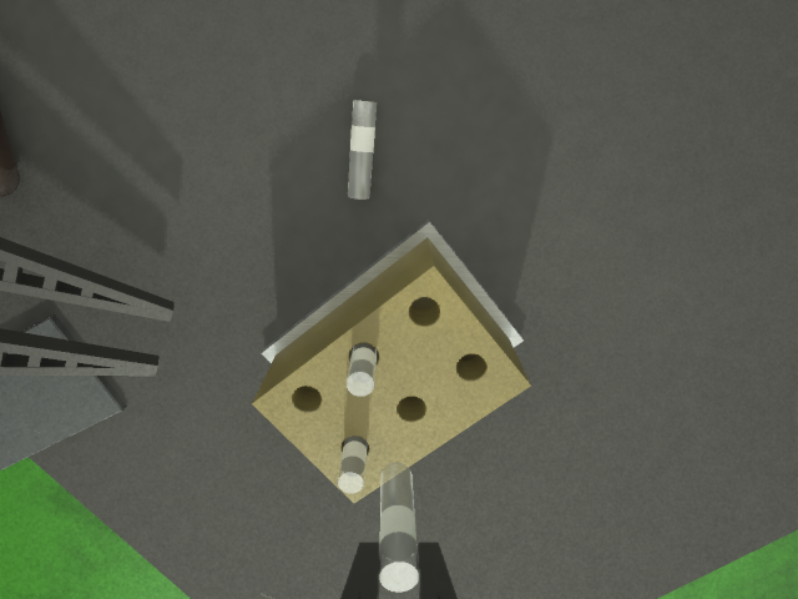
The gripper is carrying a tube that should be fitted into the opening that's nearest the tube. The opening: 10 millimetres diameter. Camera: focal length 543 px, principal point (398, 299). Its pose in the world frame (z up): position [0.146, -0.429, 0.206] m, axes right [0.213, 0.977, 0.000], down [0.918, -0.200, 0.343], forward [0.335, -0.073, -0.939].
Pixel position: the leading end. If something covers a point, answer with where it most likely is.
(396, 474)

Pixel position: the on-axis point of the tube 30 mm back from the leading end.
(398, 563)

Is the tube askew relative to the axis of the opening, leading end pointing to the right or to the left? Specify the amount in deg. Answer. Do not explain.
left, 1.3°

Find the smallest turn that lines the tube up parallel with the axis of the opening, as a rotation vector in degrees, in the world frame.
[1, 0, 0]

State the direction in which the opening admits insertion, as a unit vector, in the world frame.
[0.00, 0.00, -1.00]

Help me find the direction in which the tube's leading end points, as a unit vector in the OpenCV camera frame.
[-0.02, -0.34, 0.94]

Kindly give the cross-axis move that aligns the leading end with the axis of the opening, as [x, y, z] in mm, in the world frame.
[6.4, 3.8, 0.0]

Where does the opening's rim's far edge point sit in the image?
(411, 421)

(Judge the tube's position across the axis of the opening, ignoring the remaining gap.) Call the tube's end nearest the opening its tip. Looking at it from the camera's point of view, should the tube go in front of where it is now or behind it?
behind

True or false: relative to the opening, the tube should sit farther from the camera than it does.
True

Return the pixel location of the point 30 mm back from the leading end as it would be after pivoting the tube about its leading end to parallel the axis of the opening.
(395, 563)

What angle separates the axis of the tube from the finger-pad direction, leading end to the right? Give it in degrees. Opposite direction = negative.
-1.3

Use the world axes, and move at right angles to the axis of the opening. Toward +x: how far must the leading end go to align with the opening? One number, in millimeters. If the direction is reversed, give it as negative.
6.4

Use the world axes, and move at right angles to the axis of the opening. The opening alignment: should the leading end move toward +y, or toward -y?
+y

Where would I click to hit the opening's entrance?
(411, 409)

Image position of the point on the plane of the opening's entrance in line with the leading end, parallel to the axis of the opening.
(396, 395)
